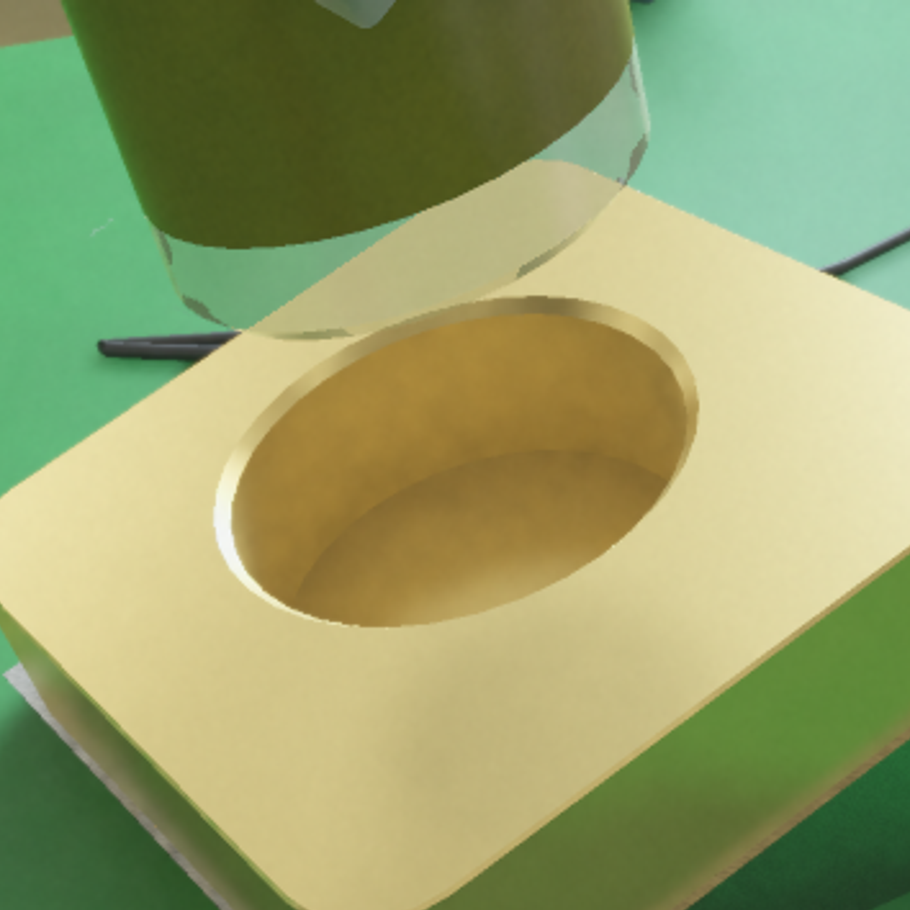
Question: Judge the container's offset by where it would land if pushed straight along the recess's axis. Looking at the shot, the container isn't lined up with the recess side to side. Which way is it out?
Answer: Right
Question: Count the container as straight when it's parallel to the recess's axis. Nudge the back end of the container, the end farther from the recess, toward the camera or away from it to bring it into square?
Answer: Toward the camera
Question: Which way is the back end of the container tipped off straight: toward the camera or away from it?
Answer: The back end is tipped away from the camera.
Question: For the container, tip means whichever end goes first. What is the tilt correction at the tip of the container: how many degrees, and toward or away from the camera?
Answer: 5° away from the camera
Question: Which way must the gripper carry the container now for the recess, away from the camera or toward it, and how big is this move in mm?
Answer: Away from the camera, 10.6 mm.
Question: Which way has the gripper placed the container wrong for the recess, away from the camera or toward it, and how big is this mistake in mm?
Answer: Toward the camera, 10.6 mm.
